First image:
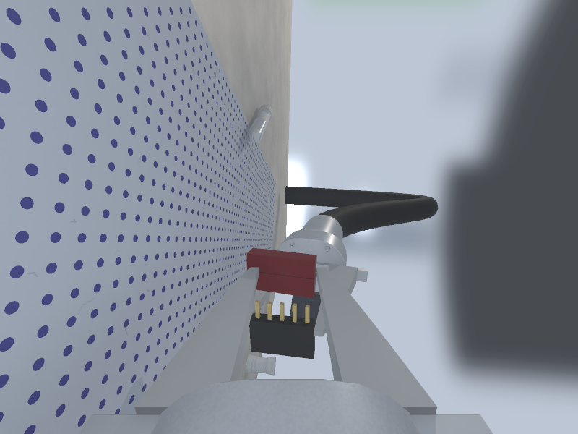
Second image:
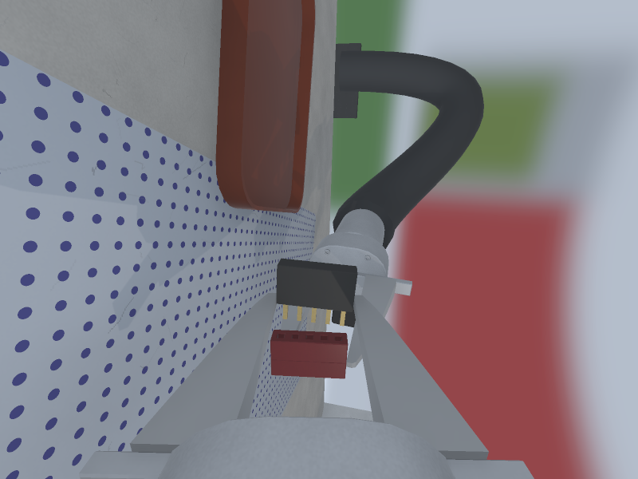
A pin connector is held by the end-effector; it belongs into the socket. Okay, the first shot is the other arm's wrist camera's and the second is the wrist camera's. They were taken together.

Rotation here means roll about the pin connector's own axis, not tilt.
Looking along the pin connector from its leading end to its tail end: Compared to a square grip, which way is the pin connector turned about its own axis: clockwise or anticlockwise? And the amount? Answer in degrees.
5° anticlockwise
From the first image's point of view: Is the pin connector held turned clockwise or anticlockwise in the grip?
anticlockwise
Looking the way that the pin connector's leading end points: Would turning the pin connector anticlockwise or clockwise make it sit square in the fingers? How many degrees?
5° anticlockwise
